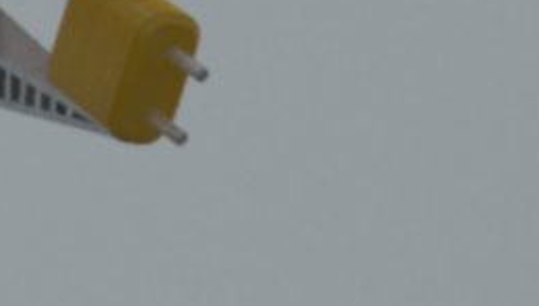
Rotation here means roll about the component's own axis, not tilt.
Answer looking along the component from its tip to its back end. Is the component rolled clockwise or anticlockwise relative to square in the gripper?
Clockwise
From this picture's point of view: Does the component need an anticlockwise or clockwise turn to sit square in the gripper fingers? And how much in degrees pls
Anticlockwise, 16°
